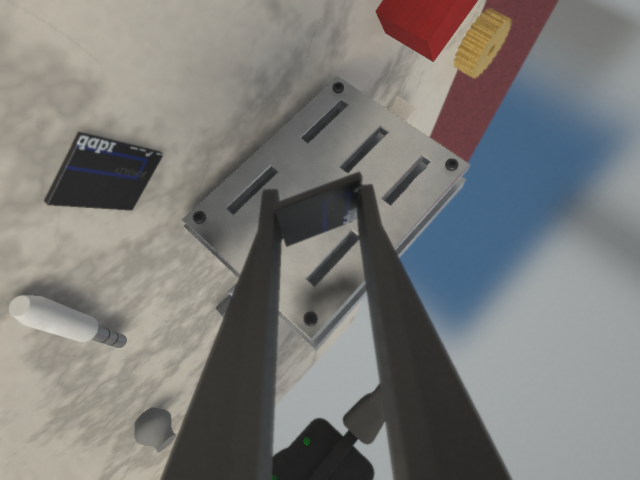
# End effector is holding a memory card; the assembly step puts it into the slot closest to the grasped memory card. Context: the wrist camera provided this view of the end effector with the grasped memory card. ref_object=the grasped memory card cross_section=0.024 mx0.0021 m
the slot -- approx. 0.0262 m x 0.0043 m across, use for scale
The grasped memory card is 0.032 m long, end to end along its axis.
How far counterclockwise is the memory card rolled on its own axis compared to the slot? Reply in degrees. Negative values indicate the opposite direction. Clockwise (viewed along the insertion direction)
-26
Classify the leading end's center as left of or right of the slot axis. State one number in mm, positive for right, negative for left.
-3.4
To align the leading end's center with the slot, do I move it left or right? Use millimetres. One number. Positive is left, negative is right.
-3.4
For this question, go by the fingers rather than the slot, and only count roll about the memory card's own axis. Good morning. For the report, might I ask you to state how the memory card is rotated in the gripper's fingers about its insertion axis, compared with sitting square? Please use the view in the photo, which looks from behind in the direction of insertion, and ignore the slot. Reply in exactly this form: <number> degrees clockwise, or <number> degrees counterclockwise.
19 degrees counterclockwise
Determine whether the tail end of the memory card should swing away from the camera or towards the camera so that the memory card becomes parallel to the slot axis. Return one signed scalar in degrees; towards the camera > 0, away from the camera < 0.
-4
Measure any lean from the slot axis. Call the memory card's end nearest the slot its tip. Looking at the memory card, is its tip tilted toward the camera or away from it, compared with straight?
away
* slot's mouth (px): [333, 257]
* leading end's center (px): [319, 231]
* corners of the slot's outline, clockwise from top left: [352, 230], [360, 236], [314, 285], [306, 278]
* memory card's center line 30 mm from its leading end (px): [318, 193]
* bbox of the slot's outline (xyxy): [306, 230, 360, 285]
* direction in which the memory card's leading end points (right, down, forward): [0.02, 0.30, 0.95]
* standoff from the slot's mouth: 28.3 mm
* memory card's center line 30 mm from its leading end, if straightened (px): [311, 186]
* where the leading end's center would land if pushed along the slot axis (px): [325, 259]
